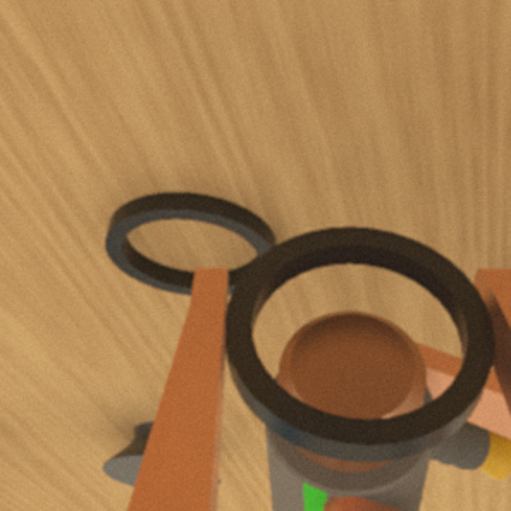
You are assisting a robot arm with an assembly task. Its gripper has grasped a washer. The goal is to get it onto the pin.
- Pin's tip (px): (352,366)
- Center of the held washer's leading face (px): (356,343)
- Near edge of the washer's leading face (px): (350,462)
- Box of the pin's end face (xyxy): [290, 314, 415, 422]
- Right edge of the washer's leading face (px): (488,357)
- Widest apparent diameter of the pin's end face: 125 px
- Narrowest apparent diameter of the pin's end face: 108 px
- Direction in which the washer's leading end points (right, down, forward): [-0.02, 0.70, 0.72]
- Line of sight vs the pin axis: 31°
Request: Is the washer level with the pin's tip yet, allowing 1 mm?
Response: No
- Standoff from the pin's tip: 9 mm
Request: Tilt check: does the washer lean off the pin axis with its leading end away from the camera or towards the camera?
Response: Towards
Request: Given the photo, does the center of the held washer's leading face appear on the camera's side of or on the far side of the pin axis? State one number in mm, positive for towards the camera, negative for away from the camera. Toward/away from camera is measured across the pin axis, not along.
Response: +2
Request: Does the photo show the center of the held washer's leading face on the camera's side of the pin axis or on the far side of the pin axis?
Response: Camera's side
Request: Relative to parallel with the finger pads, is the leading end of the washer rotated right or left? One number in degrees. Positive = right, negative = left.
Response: 0
